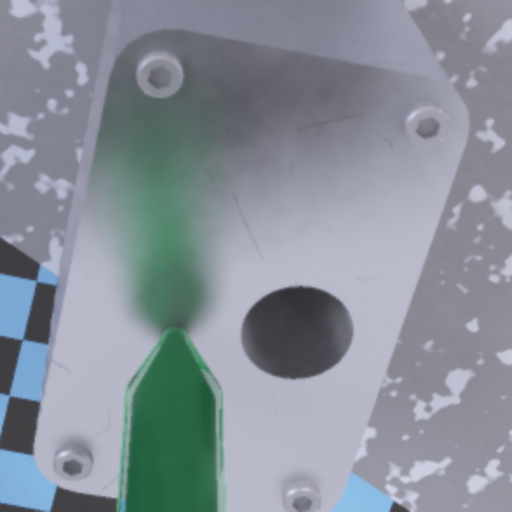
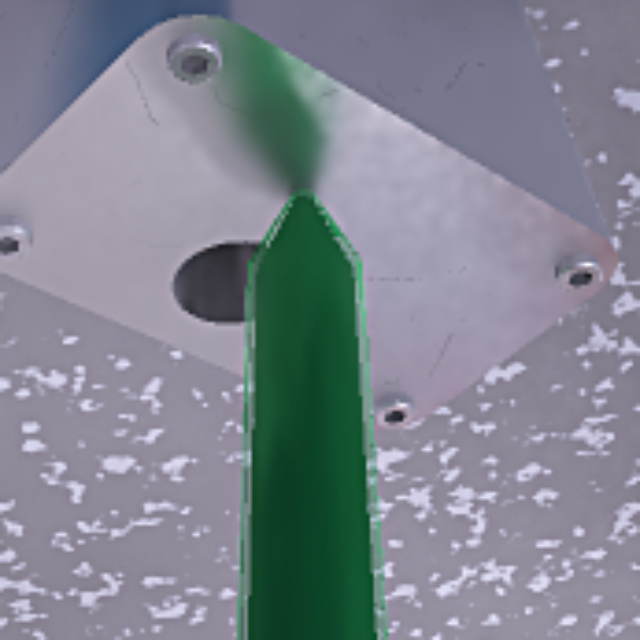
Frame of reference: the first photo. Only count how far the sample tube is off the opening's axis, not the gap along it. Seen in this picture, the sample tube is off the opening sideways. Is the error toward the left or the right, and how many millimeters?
Toward the left, 15.2 mm
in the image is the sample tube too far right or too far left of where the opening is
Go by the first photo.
too far left
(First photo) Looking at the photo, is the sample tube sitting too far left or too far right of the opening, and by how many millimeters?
Too far left, 15.2 mm
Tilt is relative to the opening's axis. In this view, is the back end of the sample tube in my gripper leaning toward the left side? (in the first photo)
Yes
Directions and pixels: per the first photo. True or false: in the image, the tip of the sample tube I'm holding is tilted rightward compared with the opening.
True
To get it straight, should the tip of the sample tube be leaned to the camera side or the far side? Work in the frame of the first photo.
Lean it 7° to the far side.
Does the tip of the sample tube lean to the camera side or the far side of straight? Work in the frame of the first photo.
It leans to the camera side, by 7°.
